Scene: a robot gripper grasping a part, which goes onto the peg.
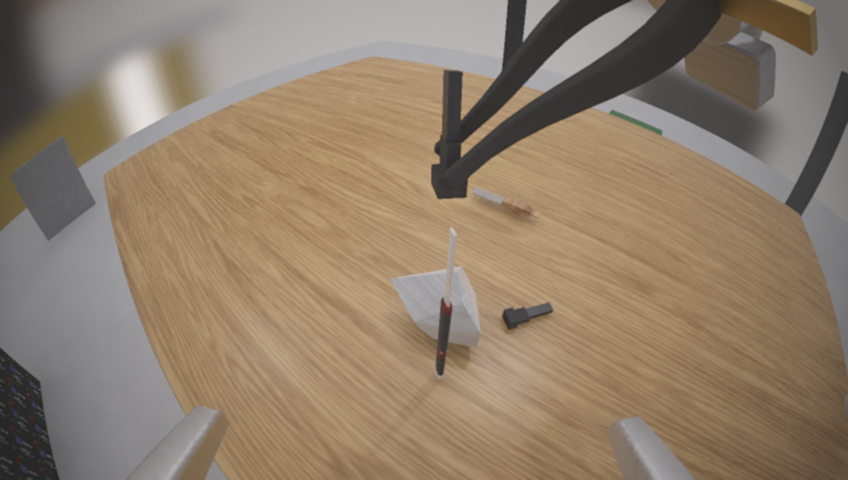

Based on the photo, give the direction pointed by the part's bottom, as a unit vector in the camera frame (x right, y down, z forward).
[-0.01, 0.84, 0.54]
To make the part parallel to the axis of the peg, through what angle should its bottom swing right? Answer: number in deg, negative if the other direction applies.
-1
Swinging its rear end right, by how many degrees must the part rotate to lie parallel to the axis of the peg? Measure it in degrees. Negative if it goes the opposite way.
1
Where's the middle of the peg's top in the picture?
(453, 231)
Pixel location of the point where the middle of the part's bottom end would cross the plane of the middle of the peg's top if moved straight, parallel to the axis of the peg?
(445, 233)
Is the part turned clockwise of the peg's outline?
Yes.
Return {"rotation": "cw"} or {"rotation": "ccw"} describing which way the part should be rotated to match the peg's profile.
{"rotation": "ccw"}
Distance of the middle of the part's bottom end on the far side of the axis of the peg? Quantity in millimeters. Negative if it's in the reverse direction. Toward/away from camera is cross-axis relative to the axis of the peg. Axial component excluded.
-2
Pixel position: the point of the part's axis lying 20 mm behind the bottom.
(450, 144)
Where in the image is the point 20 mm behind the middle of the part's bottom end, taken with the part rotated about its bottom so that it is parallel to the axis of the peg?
(450, 147)
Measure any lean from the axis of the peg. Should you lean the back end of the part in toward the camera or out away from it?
toward
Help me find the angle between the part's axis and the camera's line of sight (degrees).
66
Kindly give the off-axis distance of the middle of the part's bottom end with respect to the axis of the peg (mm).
4
